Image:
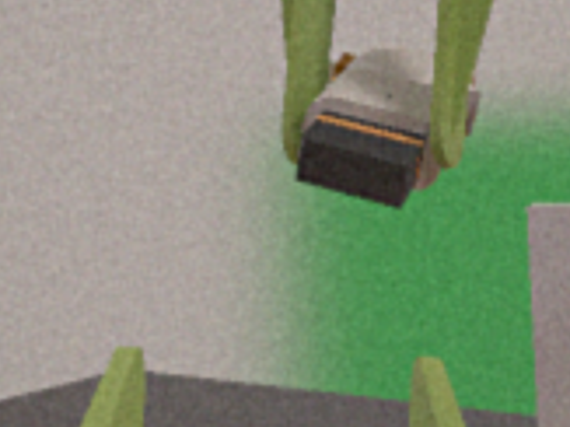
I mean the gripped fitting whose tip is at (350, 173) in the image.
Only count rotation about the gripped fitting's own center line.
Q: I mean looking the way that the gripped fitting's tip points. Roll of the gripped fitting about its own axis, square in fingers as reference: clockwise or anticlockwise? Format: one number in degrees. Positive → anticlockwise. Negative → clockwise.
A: 18
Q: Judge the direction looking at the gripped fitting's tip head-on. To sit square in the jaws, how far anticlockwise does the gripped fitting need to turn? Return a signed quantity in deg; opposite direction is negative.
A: 18
